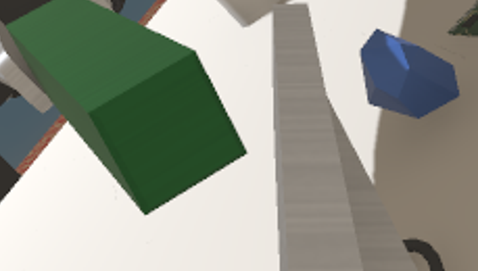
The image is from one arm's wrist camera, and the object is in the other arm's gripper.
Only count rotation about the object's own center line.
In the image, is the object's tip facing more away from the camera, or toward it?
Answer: Toward

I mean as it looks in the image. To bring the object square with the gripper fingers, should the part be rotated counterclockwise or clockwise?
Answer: Counterclockwise
